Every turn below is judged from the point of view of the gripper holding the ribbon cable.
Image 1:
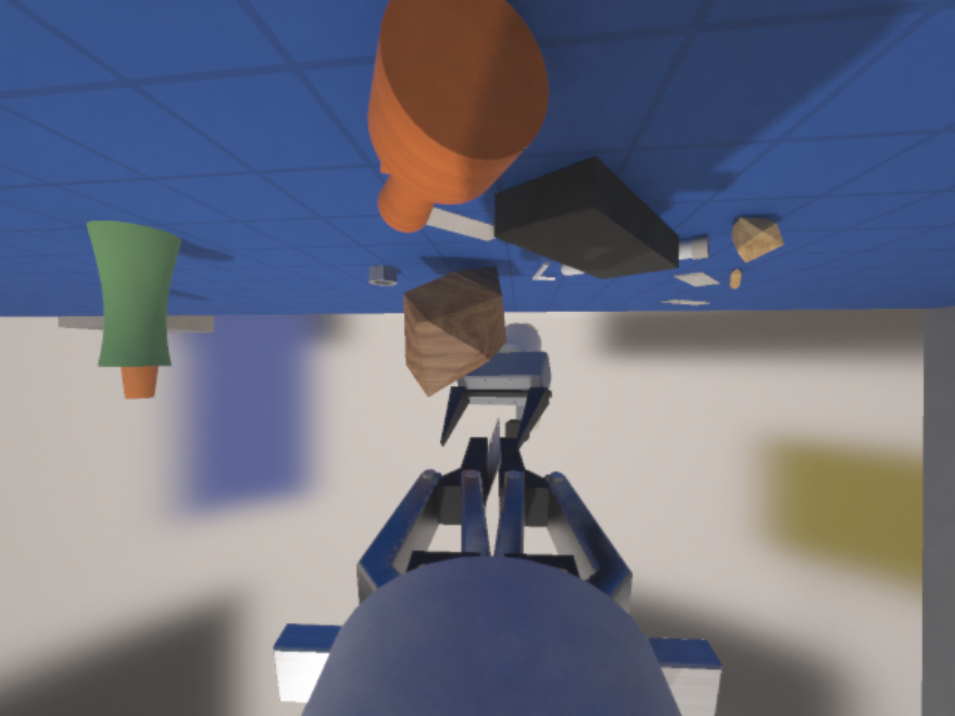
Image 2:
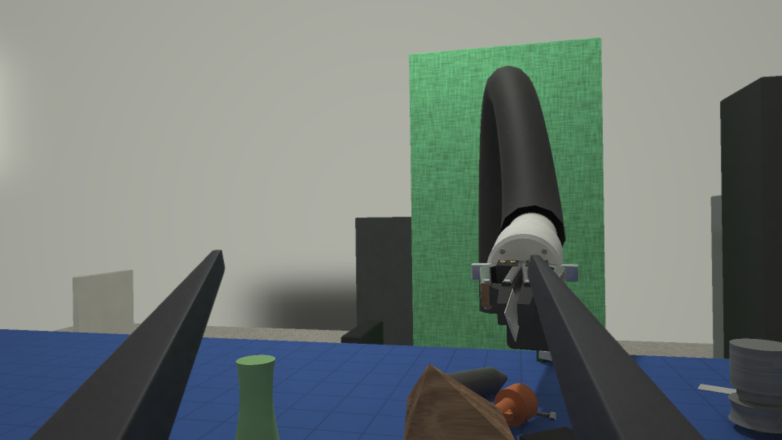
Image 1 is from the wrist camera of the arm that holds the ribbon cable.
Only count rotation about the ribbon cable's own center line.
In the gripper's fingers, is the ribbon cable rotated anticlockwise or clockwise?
Clockwise
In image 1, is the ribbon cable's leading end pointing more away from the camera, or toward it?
Away
